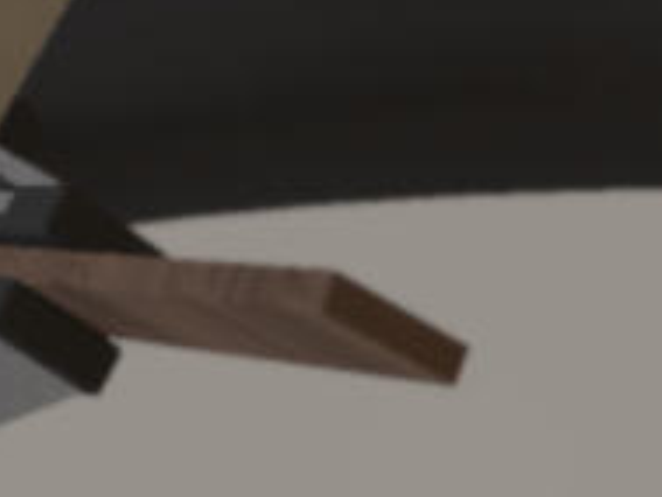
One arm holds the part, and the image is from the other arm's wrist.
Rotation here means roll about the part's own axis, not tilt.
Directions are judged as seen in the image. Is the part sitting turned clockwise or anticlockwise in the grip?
Anticlockwise
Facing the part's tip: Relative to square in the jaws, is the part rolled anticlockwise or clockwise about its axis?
Anticlockwise
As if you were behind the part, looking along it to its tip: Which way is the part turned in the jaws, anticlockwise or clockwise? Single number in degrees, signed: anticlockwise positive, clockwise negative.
-7
